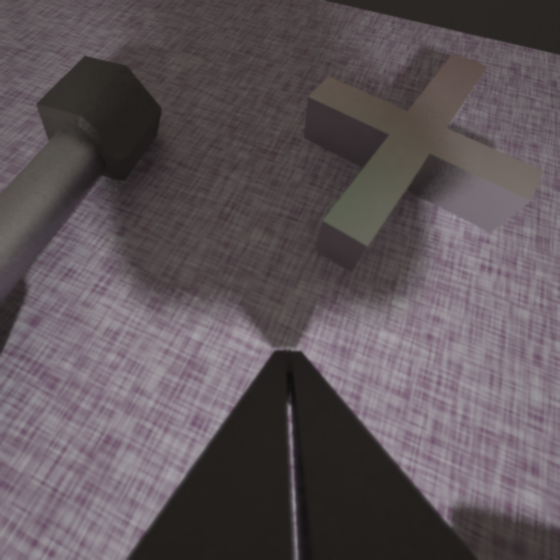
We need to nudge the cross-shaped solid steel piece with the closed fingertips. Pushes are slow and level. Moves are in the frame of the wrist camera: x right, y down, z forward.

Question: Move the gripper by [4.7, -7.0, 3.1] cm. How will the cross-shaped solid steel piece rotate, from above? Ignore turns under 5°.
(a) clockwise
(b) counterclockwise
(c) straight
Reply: c
